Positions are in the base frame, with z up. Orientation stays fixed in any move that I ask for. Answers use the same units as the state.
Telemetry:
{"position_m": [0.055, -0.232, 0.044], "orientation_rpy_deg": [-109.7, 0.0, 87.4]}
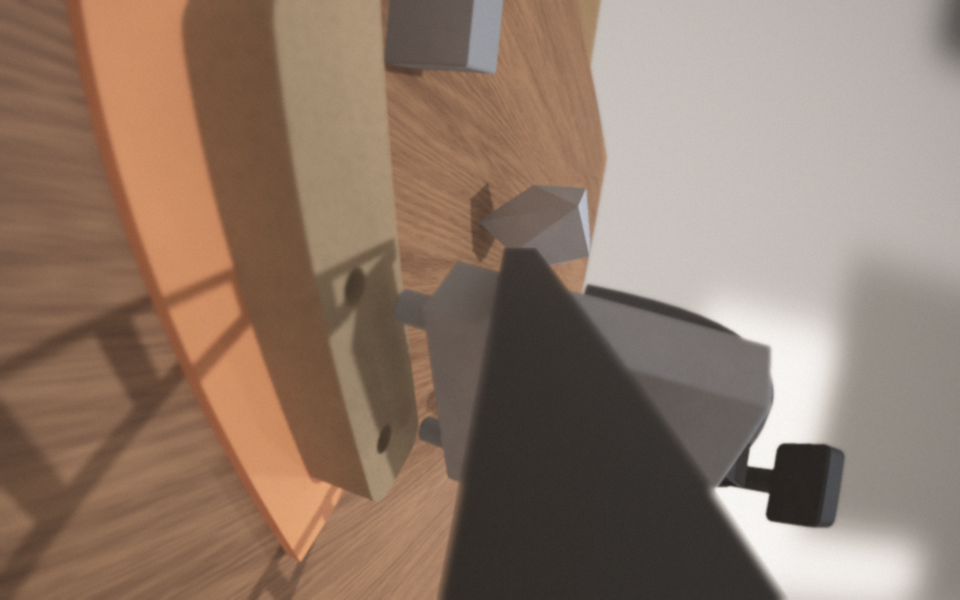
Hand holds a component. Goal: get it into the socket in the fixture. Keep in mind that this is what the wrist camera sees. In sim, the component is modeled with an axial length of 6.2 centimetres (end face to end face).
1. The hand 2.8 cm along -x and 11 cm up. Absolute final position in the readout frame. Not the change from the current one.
[0.027, -0.232, 0.154]
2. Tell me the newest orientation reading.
[-109.7, 0.0, 87.4]
